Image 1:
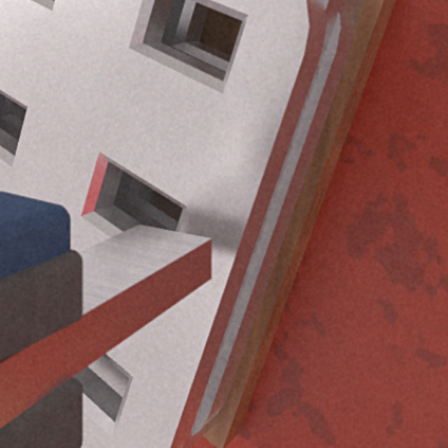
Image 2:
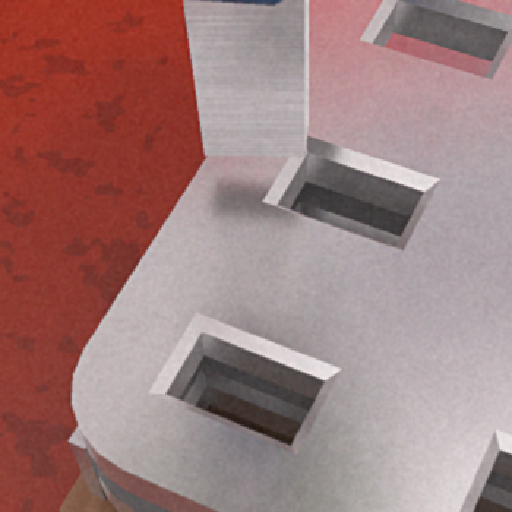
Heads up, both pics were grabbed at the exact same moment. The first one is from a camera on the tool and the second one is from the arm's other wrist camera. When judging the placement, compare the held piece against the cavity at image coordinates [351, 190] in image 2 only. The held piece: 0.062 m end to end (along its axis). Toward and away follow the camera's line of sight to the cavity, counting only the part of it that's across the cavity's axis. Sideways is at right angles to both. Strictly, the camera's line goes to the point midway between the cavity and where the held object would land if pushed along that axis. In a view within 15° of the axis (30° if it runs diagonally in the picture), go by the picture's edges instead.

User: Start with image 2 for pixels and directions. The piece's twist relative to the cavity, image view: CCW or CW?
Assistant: CCW

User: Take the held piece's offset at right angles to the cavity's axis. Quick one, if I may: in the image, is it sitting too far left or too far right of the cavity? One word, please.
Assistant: left

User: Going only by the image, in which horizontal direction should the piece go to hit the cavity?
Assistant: Rightward

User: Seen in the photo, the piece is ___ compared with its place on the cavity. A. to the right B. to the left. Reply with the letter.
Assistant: B

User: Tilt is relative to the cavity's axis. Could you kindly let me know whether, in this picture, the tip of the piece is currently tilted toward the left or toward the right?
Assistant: The tip is tilted toward the right.

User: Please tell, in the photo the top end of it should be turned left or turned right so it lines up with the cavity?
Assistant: right

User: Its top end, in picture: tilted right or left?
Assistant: left

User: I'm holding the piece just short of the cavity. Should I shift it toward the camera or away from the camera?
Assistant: I should shift it toward the camera.
